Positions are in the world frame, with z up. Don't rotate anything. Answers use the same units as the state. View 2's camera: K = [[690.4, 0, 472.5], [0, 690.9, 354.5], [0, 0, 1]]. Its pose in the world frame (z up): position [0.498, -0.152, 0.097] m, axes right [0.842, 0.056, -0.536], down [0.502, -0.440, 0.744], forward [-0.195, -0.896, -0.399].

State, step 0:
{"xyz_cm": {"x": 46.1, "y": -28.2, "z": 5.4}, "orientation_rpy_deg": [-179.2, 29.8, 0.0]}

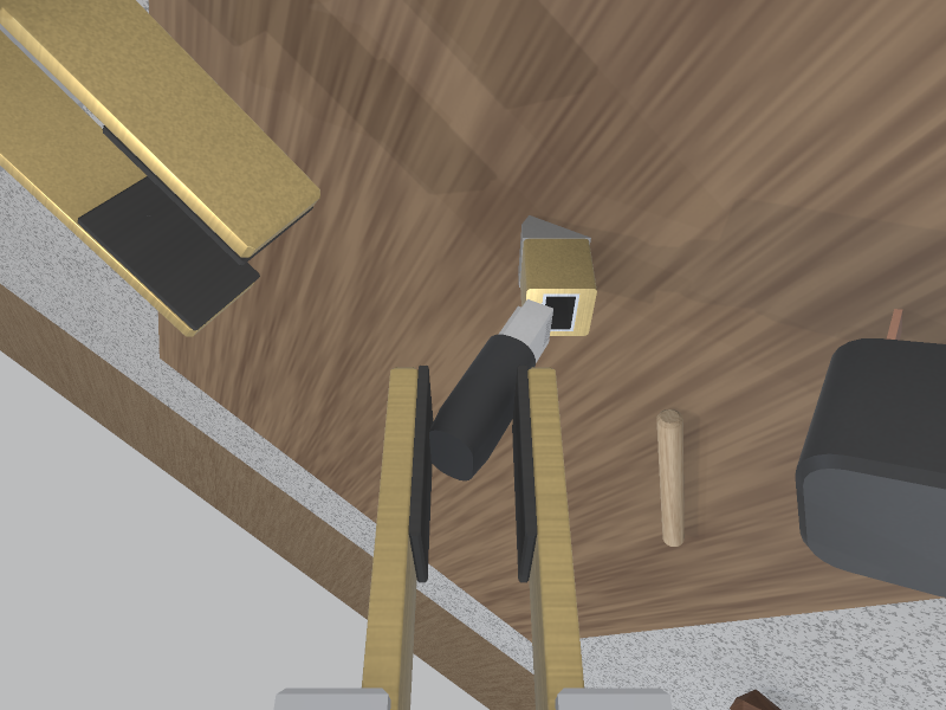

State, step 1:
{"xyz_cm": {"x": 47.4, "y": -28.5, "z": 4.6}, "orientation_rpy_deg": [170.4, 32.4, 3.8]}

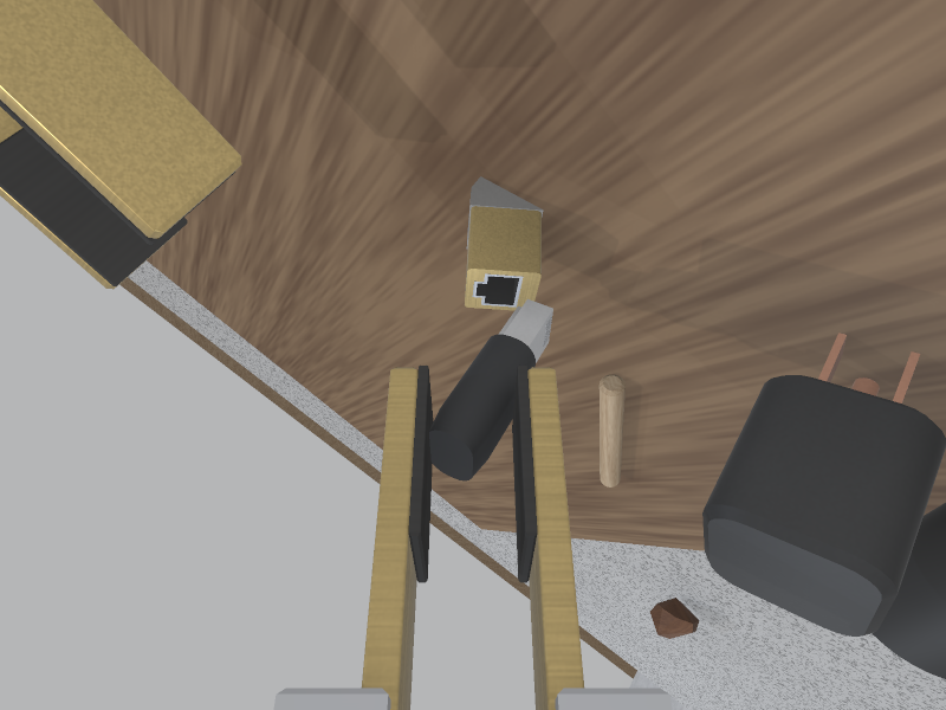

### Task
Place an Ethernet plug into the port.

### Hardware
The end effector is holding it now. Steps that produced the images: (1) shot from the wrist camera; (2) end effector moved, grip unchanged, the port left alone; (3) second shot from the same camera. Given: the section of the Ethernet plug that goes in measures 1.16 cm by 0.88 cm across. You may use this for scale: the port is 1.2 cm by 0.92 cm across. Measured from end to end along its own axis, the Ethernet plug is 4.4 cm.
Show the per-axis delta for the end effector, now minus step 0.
{"x": 1.3, "y": -0.3, "z": -0.8}
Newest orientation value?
[170.4, 32.4, 3.8]
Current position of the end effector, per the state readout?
{"x": 47.4, "y": -28.5, "z": 4.6}
